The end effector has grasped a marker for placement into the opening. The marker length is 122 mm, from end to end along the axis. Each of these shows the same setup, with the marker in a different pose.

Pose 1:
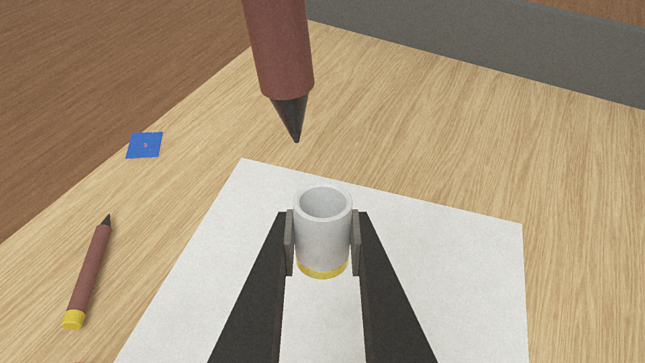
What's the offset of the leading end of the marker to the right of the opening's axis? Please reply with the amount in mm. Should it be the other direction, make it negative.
-8.1
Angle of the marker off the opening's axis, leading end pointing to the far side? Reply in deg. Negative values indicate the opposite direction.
+3
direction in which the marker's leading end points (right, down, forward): [0.09, 0.74, 0.67]
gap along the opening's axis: 21.6 mm

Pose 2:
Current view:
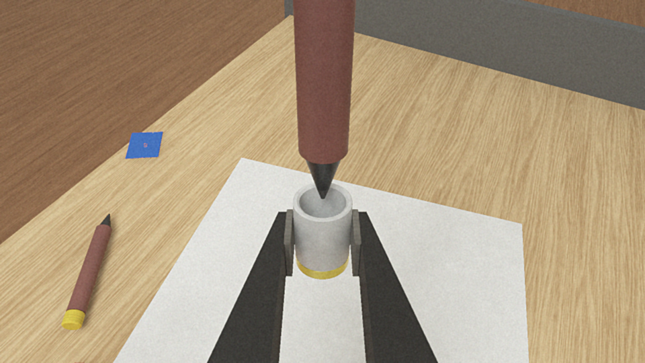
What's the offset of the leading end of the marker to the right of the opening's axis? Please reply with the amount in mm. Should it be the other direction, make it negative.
0.0
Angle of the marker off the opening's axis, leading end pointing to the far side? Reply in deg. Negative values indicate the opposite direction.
0
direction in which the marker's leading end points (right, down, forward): [-0.01, 0.78, 0.63]
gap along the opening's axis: 0.9 mm

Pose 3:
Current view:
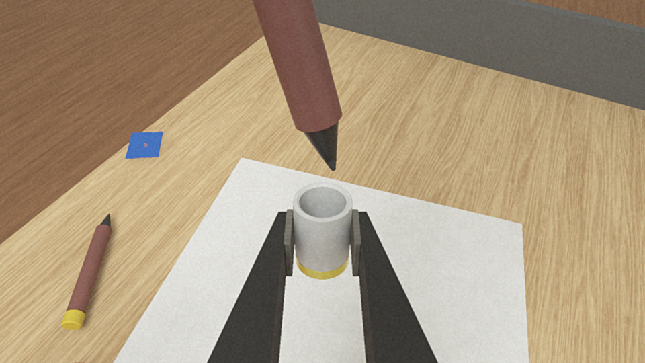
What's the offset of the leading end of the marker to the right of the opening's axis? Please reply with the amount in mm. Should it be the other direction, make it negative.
+3.5
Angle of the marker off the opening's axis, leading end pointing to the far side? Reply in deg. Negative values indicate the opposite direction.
-3
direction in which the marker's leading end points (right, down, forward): [0.25, 0.78, 0.57]
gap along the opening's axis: 7.9 mm

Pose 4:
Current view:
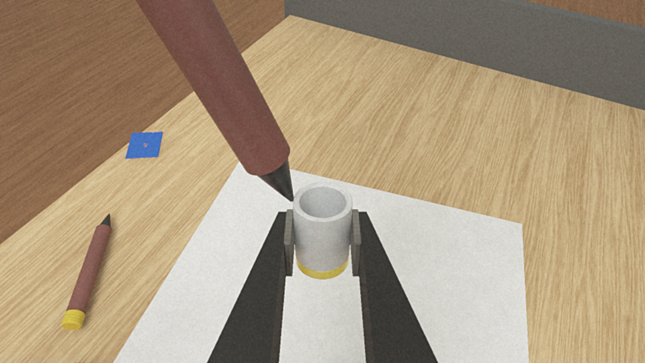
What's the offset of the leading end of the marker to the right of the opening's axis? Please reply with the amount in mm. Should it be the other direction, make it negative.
-10.4
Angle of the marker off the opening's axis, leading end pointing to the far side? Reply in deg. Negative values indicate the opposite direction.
+4
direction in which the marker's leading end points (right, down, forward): [0.34, 0.68, 0.65]
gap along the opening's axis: 0.4 mm

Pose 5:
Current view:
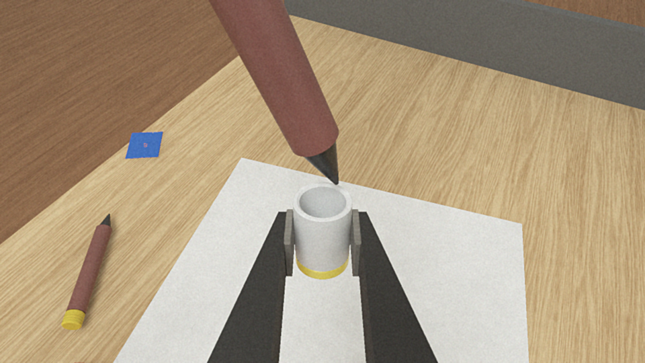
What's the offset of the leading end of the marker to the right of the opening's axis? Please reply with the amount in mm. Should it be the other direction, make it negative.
+4.6
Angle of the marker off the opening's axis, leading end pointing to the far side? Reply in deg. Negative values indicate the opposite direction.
+6
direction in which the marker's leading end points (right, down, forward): [0.35, 0.67, 0.65]
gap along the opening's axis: 7.1 mm

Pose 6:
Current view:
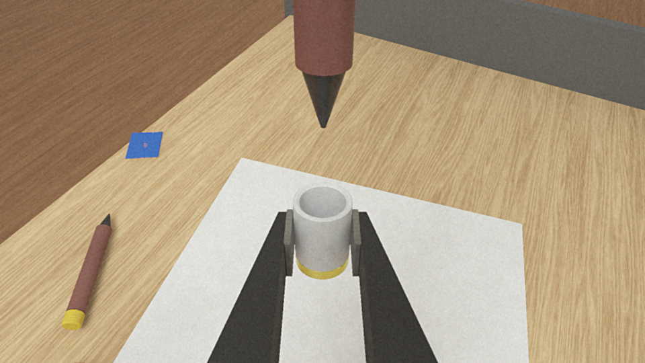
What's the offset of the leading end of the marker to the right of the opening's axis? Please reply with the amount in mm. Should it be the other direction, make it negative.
0.0
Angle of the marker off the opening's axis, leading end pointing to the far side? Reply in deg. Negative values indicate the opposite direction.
0
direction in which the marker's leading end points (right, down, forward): [-0.01, 0.78, 0.63]
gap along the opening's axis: 28.7 mm

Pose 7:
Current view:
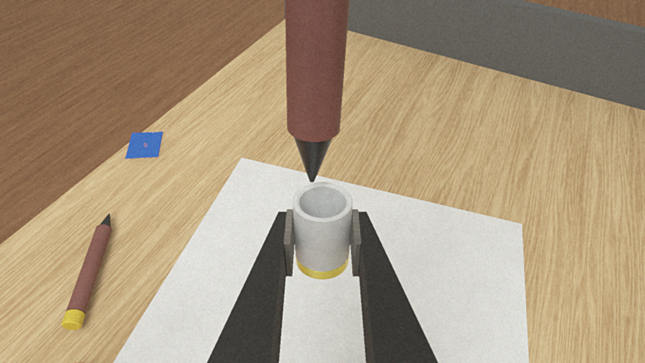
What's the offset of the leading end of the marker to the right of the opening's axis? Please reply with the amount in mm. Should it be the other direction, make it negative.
-3.5
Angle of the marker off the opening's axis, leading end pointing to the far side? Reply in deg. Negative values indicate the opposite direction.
-1
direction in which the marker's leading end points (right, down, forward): [-0.04, 0.78, 0.62]
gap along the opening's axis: 10.4 mm

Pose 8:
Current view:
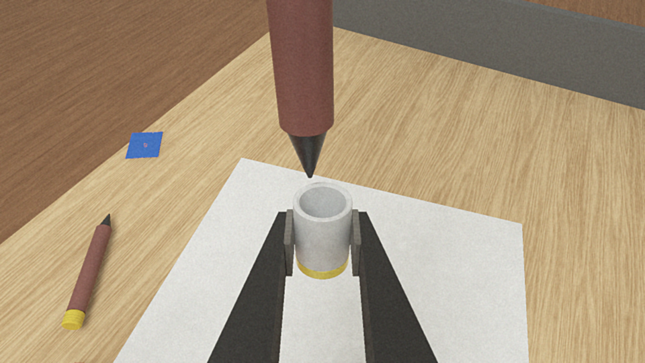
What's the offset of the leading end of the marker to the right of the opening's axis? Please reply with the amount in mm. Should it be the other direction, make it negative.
-4.1
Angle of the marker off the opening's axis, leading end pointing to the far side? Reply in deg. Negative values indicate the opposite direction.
0
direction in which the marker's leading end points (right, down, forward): [0.03, 0.77, 0.63]
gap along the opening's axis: 14.1 mm
